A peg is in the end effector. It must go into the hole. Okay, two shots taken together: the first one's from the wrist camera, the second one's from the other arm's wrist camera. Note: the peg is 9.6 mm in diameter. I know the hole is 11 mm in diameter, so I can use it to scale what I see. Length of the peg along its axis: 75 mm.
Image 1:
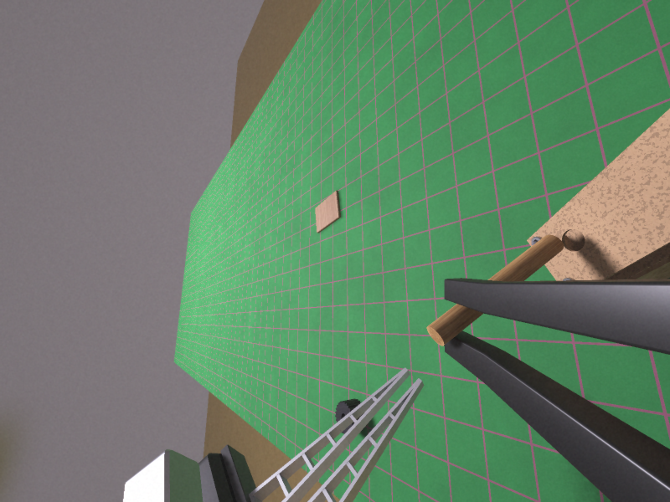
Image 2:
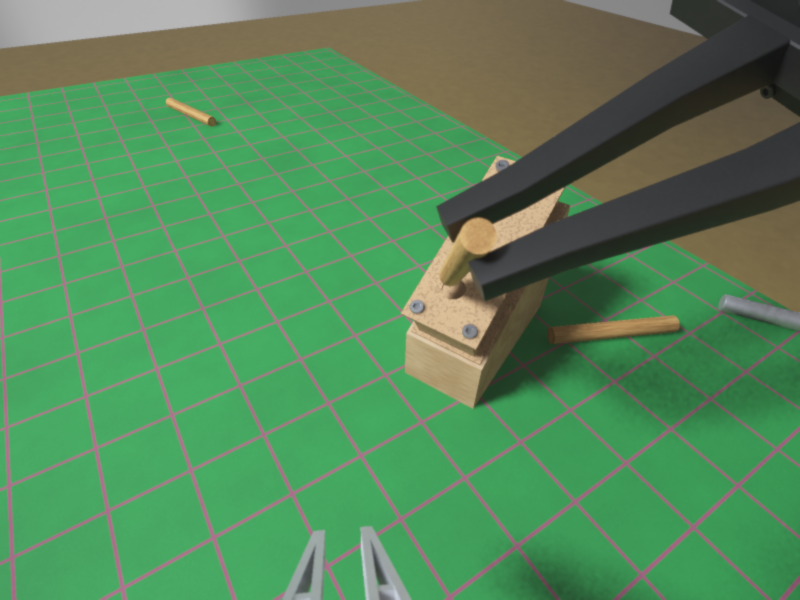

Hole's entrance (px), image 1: (572, 240)
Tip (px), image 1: (552, 243)
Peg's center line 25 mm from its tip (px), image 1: (517, 271)
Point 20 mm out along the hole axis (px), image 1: (539, 245)
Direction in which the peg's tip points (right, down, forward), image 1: [0.82, -0.52, 0.23]
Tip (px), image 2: (450, 275)
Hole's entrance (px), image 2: (453, 288)
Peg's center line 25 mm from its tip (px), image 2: (457, 265)
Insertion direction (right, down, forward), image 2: [0.22, 0.42, 0.88]
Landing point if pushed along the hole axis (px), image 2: (454, 288)
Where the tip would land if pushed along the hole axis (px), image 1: (573, 240)
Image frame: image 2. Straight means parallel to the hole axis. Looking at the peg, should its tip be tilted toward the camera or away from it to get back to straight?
toward
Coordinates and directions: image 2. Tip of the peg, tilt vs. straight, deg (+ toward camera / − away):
-23°
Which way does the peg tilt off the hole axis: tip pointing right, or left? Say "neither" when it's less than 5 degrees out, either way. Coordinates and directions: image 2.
Left
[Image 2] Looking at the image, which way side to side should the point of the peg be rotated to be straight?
Right
